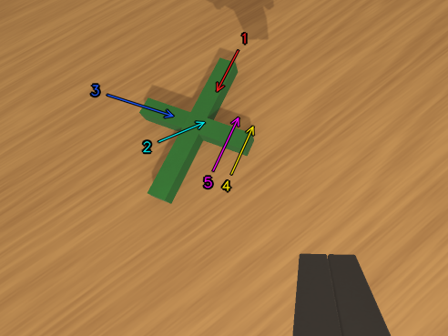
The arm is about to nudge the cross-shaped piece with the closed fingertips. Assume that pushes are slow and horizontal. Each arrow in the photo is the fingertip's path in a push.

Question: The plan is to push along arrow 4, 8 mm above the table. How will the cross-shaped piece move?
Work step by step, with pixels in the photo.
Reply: The push goes from (231, 174) to (252, 126).
In the photo, it goes mostly up.
The center of mass is at (197, 126).
The push's line passes right of the center of mass.
Pushing up, right of the center of mass, turns it counterclockwise.
Answer: It slides, and turns counterclockwise by about 25° (seen from above).
